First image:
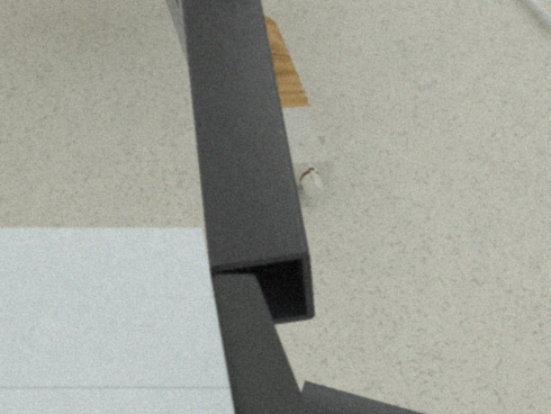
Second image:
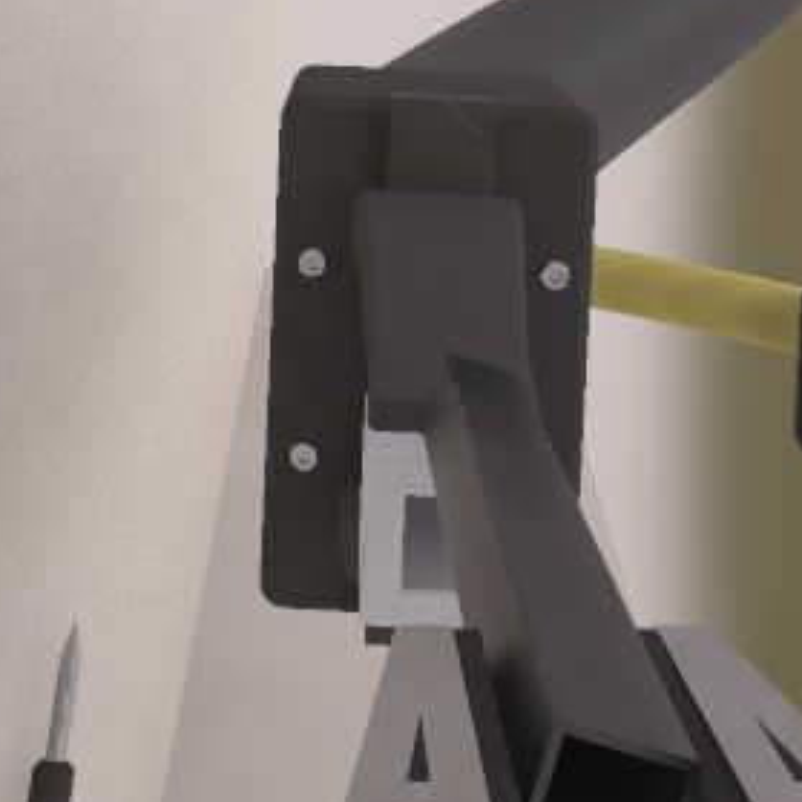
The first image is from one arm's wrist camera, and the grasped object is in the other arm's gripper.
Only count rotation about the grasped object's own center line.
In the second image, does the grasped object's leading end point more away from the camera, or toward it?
away
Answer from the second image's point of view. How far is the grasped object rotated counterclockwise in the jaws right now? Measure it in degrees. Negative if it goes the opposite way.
-17
